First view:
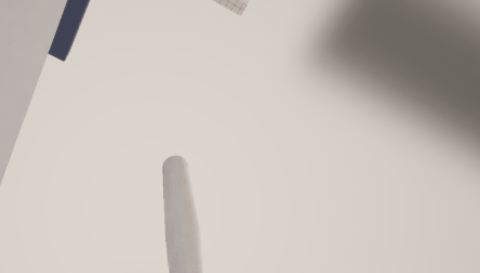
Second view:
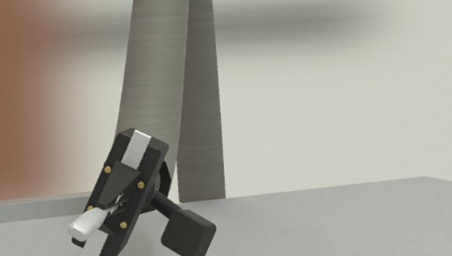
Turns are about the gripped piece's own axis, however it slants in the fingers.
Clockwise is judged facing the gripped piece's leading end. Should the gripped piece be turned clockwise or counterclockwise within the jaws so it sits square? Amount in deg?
5 degrees counterclockwise

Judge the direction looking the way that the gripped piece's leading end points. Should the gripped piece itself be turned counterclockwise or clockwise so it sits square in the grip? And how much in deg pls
5 degrees clockwise

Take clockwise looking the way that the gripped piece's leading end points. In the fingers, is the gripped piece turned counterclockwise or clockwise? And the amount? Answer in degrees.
5 degrees counterclockwise

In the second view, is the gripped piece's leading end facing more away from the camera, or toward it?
Toward

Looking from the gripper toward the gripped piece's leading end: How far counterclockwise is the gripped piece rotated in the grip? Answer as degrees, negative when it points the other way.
5
